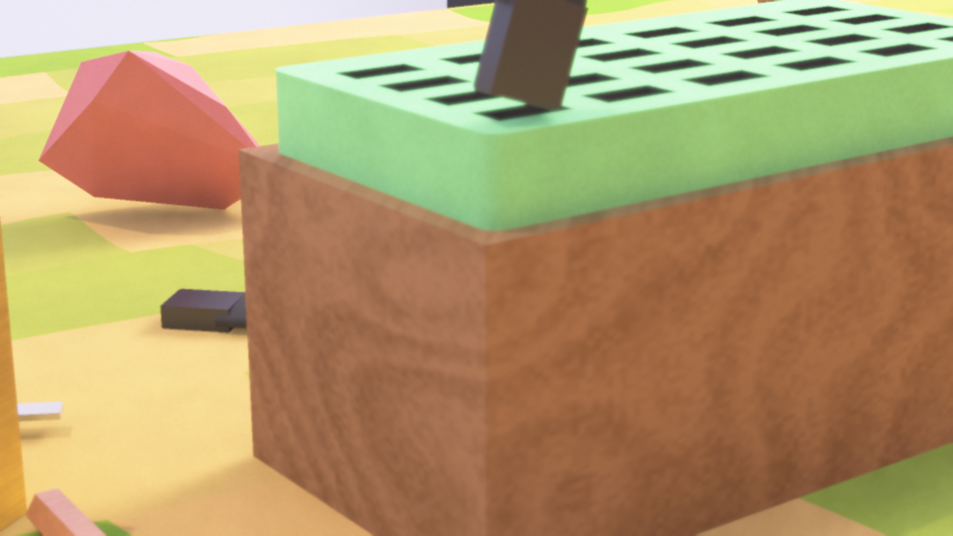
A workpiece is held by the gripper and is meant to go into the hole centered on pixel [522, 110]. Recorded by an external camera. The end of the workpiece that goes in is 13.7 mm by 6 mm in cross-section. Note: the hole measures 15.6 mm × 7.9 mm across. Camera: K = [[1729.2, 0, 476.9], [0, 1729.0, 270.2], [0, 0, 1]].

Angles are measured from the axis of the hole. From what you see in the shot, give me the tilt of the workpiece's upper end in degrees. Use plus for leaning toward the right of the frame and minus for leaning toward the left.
15°
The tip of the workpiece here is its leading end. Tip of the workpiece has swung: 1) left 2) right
1
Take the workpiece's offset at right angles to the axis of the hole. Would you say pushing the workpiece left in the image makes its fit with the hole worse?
Yes
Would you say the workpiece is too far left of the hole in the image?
Yes
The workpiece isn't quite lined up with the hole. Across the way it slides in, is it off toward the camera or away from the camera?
toward
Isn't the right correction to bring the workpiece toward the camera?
No
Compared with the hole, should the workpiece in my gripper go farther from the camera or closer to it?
It should go farther from the camera.
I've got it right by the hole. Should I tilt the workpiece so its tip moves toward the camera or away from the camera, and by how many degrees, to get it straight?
Tip away from the camera, 11°
